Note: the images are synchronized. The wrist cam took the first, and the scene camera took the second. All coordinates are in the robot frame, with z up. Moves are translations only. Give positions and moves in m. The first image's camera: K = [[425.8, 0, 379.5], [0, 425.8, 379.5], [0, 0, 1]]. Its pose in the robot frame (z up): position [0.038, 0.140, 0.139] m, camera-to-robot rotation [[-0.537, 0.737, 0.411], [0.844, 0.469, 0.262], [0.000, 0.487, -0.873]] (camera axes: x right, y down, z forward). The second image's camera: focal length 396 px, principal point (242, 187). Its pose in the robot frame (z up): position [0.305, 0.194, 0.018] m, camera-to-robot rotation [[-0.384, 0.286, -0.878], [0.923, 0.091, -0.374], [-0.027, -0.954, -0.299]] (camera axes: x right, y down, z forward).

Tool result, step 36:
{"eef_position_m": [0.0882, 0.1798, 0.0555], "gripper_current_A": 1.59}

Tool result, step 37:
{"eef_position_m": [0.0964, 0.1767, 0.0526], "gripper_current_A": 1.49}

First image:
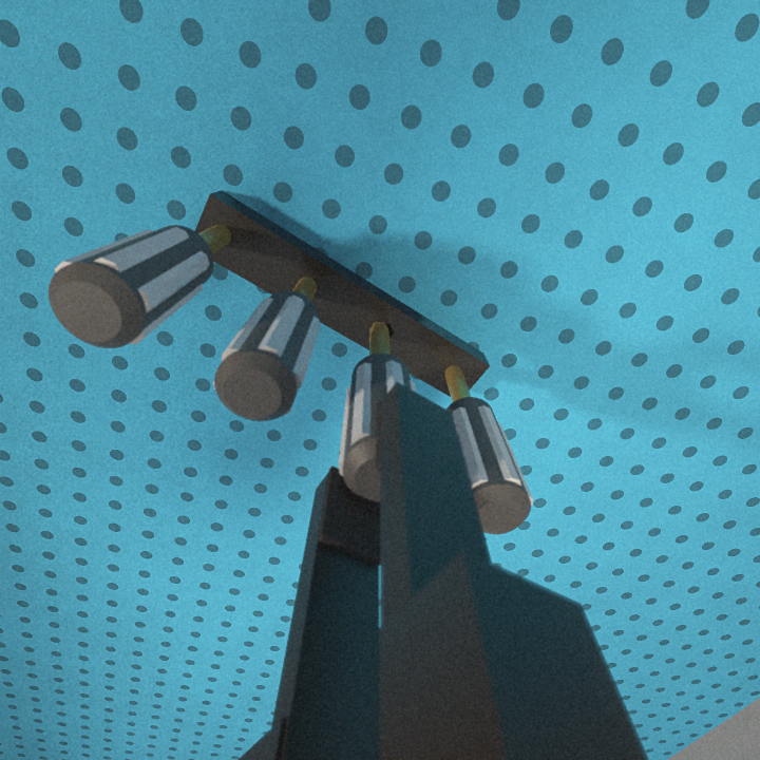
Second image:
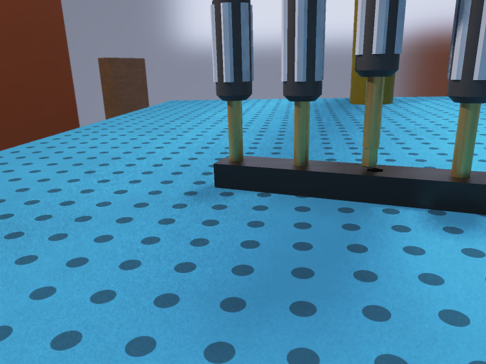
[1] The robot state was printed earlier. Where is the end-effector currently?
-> [0.0964, 0.1767, 0.0526]
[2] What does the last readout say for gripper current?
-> 1.49 A
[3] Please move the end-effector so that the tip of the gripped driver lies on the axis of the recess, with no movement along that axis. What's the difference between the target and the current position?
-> [0.0007, 0.0030, 0.0000]
